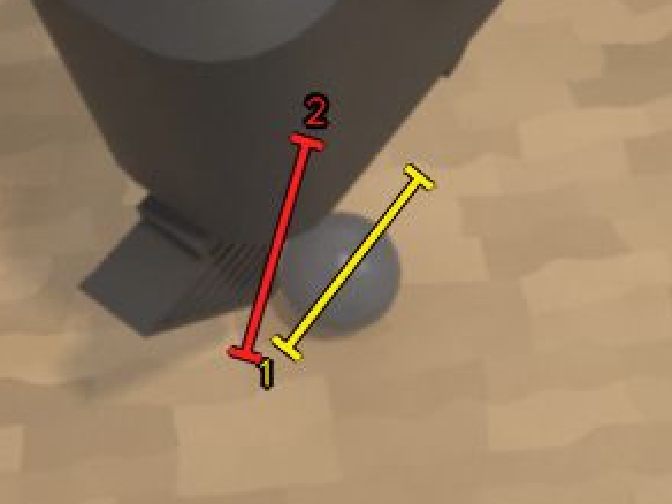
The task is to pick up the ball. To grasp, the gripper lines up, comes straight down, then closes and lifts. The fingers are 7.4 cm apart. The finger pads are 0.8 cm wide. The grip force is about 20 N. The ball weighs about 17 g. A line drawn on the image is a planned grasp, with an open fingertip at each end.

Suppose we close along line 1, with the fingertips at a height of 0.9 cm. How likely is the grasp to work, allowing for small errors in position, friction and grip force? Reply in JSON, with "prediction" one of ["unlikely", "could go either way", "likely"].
{"prediction": "likely"}
